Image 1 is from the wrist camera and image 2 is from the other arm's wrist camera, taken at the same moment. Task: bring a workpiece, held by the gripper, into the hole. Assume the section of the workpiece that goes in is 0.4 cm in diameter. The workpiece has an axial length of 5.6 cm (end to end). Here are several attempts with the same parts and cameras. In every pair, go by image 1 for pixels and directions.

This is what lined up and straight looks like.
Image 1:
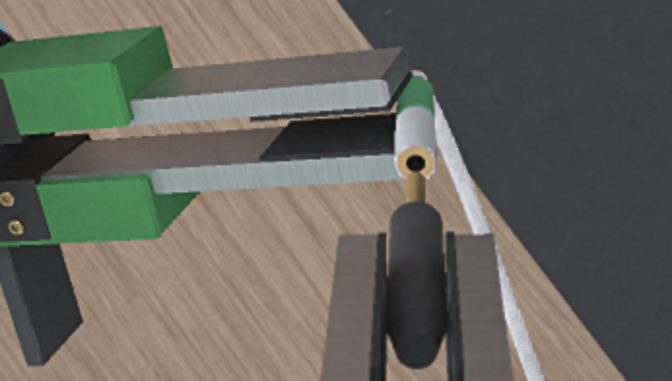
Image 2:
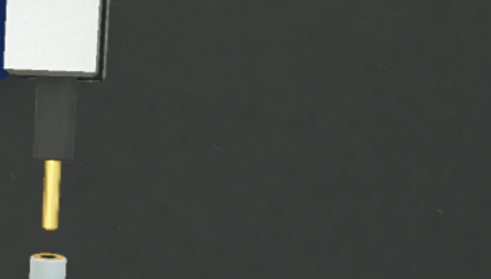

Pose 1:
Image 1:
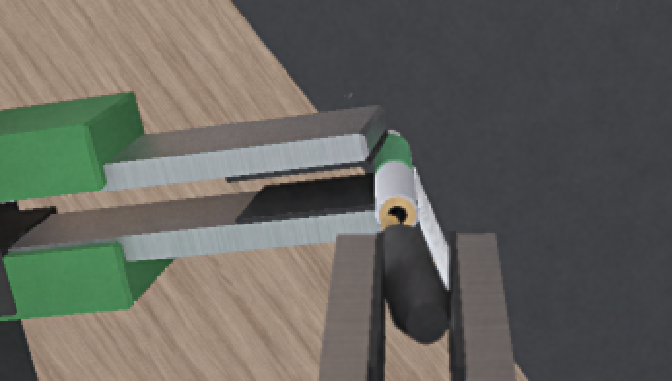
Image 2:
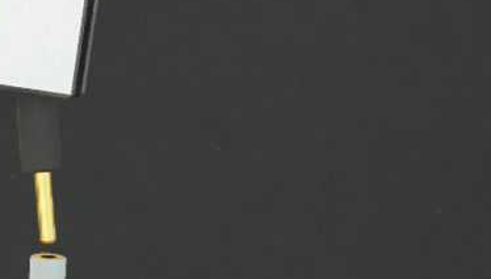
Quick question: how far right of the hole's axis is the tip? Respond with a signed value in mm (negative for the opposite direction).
-1.8

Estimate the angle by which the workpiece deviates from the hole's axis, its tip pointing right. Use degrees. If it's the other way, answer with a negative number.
-5

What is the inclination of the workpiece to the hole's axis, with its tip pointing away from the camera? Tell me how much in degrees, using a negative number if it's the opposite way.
8
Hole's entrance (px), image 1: (397, 215)
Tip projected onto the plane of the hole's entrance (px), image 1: (388, 215)
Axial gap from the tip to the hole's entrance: 4.0 mm
